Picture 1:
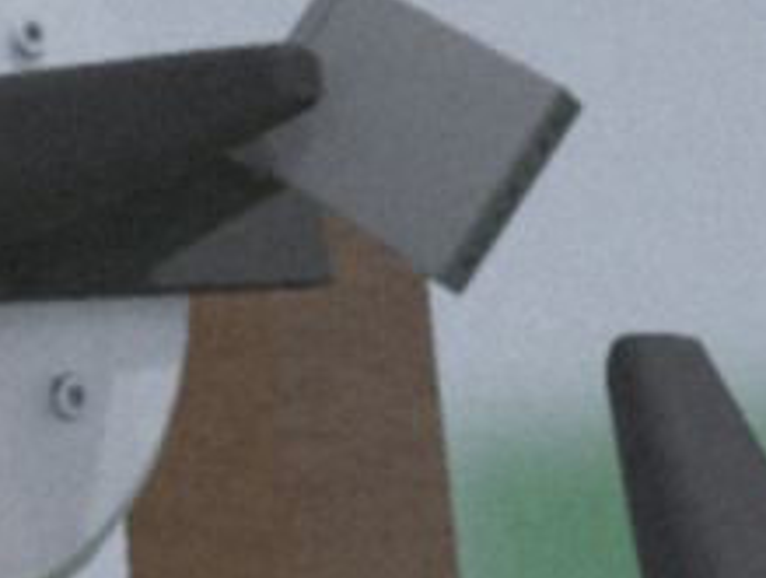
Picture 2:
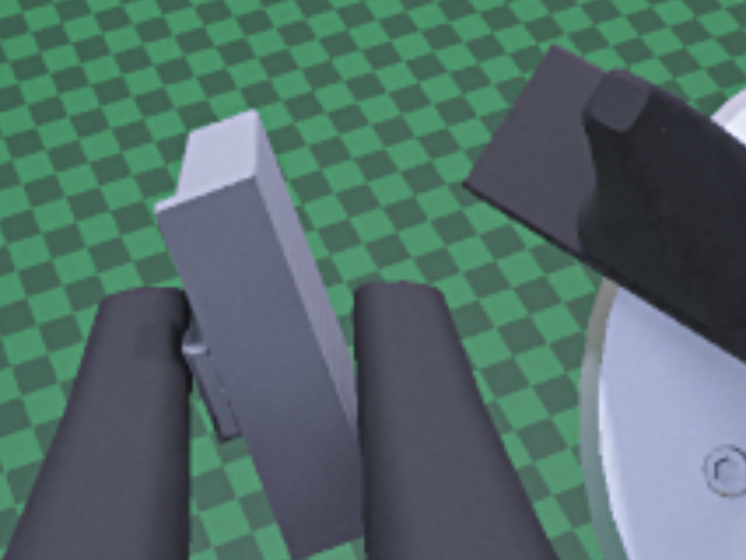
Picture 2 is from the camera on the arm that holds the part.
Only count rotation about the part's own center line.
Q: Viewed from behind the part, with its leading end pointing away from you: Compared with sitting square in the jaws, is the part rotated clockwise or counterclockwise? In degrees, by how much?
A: Counterclockwise, 19 degrees
